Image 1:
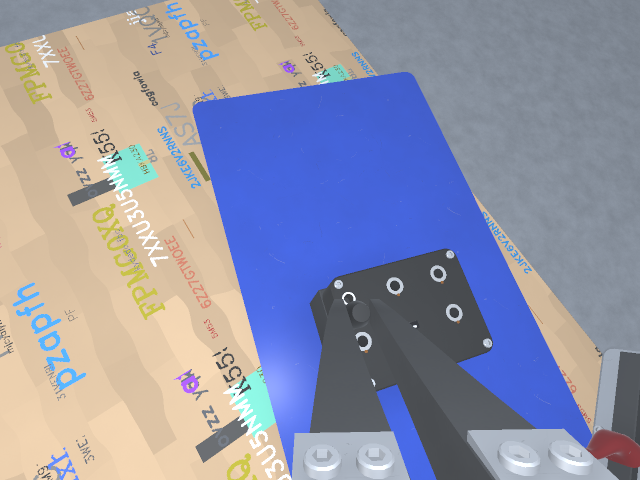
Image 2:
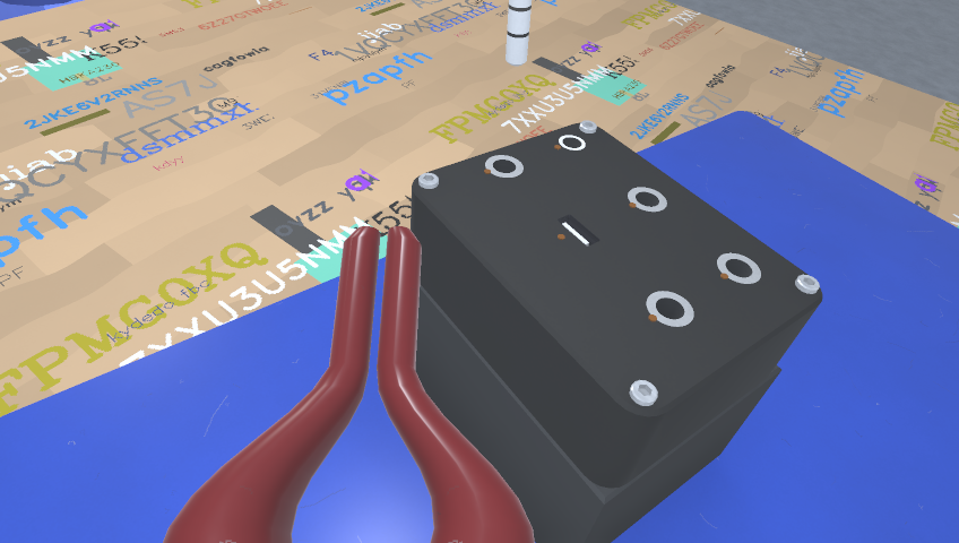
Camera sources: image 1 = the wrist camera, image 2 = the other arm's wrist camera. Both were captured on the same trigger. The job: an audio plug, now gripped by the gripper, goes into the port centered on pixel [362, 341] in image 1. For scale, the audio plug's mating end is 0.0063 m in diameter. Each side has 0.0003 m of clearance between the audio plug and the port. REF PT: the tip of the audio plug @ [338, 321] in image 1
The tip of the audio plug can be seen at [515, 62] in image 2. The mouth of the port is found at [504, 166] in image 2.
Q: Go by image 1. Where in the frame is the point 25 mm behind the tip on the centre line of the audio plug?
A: [347, 317]
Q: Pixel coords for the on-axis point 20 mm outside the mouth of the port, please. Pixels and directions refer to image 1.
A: [372, 337]
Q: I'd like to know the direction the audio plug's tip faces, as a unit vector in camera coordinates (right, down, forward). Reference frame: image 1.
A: [-0.15, 0.28, 0.95]
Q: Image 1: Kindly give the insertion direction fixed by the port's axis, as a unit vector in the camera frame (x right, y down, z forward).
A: [-0.16, 0.35, 0.92]
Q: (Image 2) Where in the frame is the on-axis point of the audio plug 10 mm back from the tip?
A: [518, 29]
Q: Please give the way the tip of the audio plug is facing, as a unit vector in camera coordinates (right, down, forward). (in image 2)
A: [-0.03, 0.71, 0.70]
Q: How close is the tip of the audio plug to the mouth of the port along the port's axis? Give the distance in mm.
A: 22.4 mm
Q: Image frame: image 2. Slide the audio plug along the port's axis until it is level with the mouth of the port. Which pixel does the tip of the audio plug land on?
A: [506, 127]
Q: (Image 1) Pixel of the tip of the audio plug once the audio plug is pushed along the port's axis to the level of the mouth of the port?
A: [330, 327]
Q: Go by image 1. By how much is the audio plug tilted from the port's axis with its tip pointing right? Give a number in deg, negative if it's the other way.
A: 1
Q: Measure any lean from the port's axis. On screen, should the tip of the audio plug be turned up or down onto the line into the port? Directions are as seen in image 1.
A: down
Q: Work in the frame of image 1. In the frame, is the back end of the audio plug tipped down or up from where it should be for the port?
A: down
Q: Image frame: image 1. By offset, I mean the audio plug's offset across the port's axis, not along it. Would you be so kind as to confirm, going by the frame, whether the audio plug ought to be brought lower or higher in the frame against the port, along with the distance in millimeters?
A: Lower, 8.2 mm
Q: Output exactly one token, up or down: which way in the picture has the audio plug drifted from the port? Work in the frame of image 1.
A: up
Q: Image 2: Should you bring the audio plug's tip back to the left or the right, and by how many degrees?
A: The left, 4°
